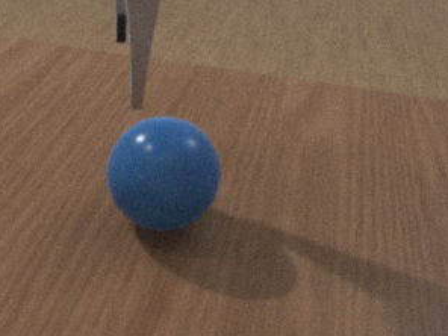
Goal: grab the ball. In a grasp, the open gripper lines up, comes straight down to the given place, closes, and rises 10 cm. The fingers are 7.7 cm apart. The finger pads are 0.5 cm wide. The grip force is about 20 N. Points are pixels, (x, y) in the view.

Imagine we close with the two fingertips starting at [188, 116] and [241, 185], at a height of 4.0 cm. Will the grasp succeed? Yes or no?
No
